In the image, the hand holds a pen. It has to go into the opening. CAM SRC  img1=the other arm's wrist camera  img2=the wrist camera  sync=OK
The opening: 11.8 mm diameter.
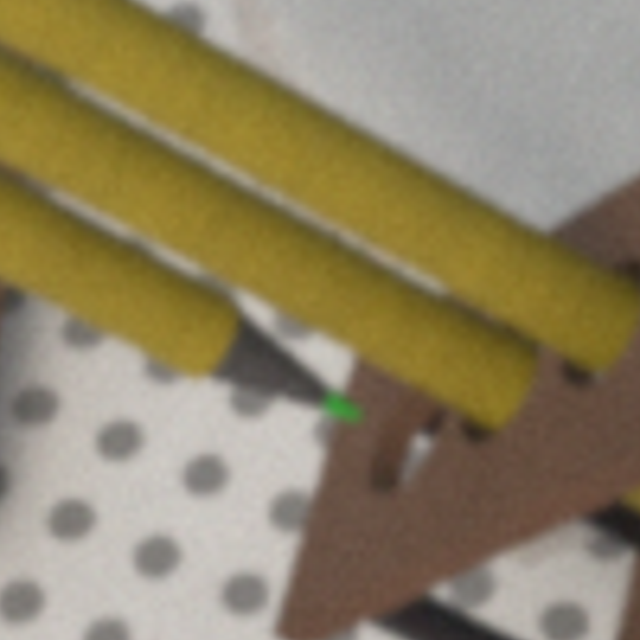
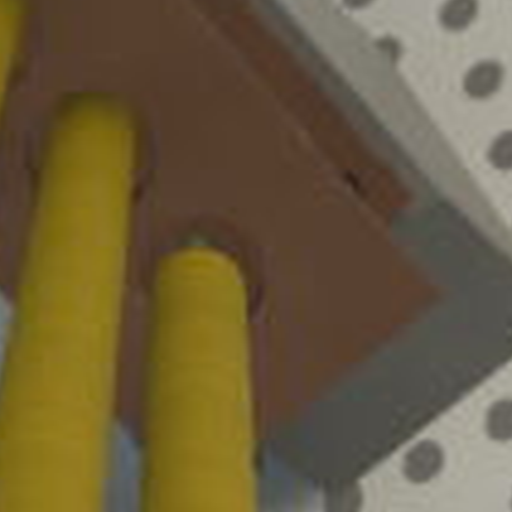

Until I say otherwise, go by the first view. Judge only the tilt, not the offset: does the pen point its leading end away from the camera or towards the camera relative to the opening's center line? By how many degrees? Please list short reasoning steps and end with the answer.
If it were straight, the pen would be seen about 69° from end-on
It's seen about 69° from end-on
Its back end leans 69 - 69 = 0°
Answer: 0 degrees
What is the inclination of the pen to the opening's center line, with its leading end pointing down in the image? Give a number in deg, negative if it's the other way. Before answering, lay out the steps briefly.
Leading end at (359, 416)
30 mm back along its center line: (62, 256)
If it were straight, that would be at (62, 256)
The difference has a component of 0.0 px down in the image
At about 12.14 px/mm, that's 0.0 / 12.14 = 0.0 mm
Its back end leans asin(0.0 / 30) = 0° that way
Answer: 0
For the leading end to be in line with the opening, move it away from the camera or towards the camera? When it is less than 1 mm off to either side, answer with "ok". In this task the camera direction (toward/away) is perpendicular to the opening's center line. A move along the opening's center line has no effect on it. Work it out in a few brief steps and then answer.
The first view: leading end at (359, 416), opening at (407, 433)
The second view: leading end at (198, 244), opening at (200, 277)
Let g be the gap along the axis, d the offset away from the first view's camera, and s the offset downward in the first view
s ≈ 0.7 mm
In the first view it looks 4.3 mm out along the axis: 0.93 g + 0.38 d = 4.3
In the second view it looks -2.9 mm out along the axis: 0.29 g + 0.94 d - 0.17 s = -2.9
Solving: g = 6.7 mm, d = -5.0 mm
Answer: Away
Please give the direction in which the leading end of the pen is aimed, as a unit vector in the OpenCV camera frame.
[0.82, 0.48, 0.31]
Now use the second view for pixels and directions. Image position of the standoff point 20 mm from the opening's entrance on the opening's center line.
(200, 345)
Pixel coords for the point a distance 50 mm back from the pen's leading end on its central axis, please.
(198, 440)
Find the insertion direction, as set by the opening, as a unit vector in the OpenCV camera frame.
[0.00, -0.39, 0.92]
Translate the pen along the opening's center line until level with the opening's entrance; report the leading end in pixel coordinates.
(198, 223)
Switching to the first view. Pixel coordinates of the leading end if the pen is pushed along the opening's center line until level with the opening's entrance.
(423, 451)
